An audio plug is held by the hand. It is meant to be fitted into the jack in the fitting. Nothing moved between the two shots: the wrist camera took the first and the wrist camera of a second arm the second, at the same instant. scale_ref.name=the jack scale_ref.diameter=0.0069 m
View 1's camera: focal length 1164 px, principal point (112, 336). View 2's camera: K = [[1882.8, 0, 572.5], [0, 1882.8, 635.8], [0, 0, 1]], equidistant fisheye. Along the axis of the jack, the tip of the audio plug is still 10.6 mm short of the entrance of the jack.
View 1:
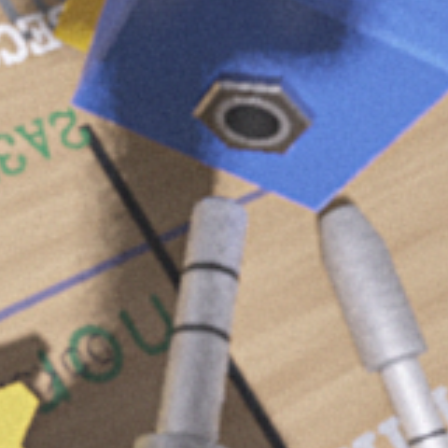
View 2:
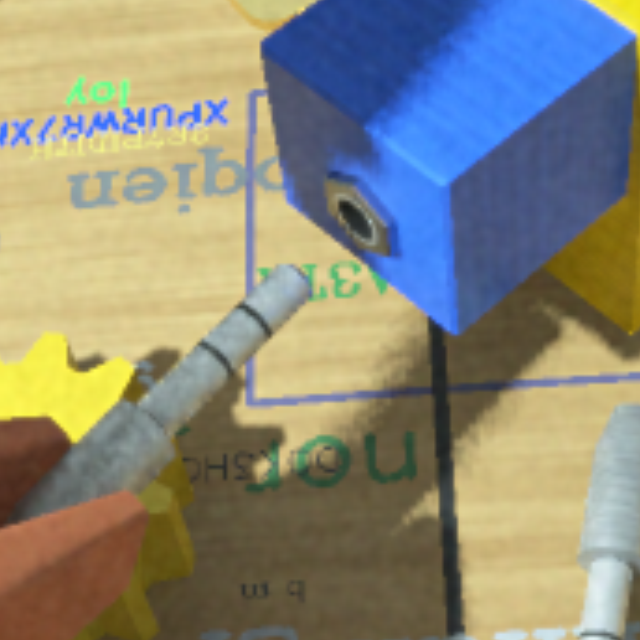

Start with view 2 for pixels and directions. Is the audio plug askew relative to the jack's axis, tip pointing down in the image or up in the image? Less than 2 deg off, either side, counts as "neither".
Up
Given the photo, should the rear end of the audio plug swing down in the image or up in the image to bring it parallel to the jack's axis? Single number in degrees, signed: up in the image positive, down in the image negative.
4.8
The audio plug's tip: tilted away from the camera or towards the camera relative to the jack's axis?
Away
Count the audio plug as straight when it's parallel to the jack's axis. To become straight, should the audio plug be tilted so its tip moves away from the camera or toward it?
It should be tilted so its tip moves toward the camera.
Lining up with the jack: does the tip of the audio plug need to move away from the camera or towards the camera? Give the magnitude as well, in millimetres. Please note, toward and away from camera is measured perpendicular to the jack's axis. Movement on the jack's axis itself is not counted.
Towards, 2 mm
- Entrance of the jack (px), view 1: (252, 122)
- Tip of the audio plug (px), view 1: (222, 206)
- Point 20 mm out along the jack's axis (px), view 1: (214, 266)
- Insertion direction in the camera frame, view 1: [0.26, -0.87, 0.42]
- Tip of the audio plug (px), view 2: (299, 276)
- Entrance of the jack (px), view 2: (355, 219)
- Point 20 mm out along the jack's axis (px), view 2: (246, 308)
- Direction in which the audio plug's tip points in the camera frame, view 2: [0.61, -0.72, 0.33]
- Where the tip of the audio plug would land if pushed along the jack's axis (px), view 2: (356, 230)
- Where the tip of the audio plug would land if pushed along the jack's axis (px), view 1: (241, 132)
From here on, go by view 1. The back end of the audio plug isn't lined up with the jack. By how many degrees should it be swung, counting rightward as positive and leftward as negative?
-5.2°
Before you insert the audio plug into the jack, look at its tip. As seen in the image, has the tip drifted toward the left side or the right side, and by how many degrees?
The left side, 5.2 degrees
